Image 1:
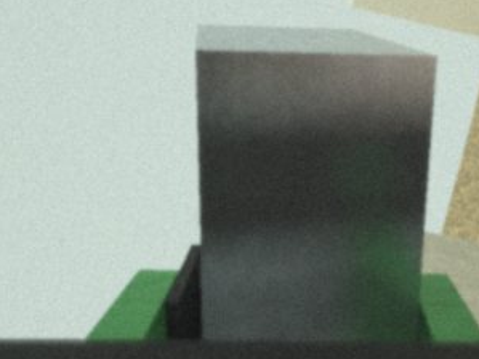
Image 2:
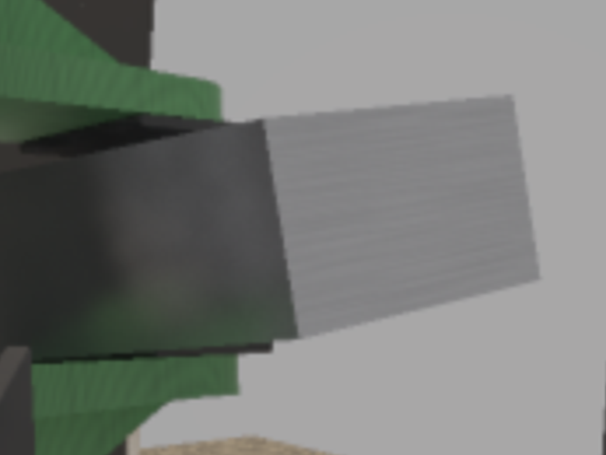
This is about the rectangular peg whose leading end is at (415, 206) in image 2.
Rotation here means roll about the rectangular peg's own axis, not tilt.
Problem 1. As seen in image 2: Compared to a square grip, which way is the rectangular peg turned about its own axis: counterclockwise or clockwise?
counterclockwise
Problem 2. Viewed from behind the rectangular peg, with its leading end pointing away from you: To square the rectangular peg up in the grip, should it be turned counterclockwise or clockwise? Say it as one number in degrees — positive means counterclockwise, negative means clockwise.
8
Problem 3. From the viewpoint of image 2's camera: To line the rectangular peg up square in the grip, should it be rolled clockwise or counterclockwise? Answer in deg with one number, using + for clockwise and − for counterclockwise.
8
